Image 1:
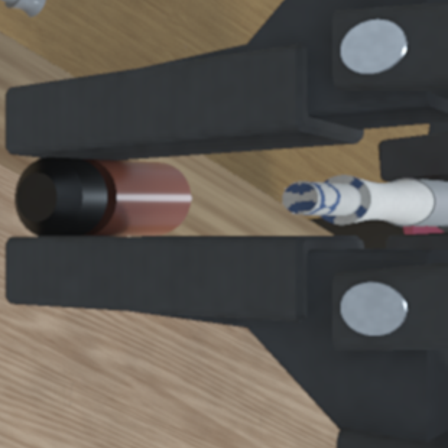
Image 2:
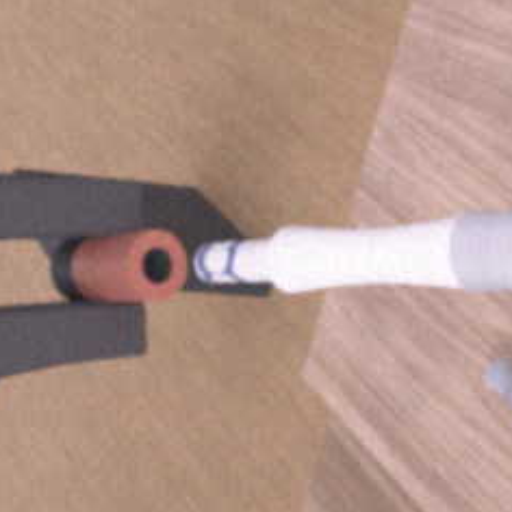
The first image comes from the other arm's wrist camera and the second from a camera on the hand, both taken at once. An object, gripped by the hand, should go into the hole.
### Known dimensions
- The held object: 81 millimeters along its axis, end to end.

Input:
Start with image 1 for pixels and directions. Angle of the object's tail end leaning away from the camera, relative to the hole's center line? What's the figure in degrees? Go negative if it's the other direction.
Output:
4
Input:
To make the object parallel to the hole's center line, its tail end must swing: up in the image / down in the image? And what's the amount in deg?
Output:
up, 1°
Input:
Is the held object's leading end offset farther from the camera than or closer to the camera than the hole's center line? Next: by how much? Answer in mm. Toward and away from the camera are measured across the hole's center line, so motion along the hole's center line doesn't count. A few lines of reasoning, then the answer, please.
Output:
Image 1: tip at [300, 198], hole at [155, 198]
Image 2: tip at [210, 263], hole at [157, 265]
Let g be the gap along the axis, d the offset away from image 1's camera, and s the offset downward in image 1
s ≈ -0.3 mm
In image 1 it looks 18.2 mm out along the axis: 0.53 g - 0.85 d = 18.2
In image 2 it looks 6.4 mm out along the axis: 0.54 g + 0.84 d + 0.04 s = 6.4
Solving: g = 22.9 mm, d = -7.1 mm
Final answer: closer, 7.1 mm
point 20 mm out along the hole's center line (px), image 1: [236, 199]
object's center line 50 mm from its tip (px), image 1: [426, 203]
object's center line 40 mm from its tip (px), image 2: [472, 251]
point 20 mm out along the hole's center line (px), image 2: [244, 260]
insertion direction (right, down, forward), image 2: [-0.54, 0.01, 0.84]
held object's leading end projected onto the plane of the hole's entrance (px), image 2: [112, 268]
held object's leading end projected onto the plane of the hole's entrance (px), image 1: [208, 196]
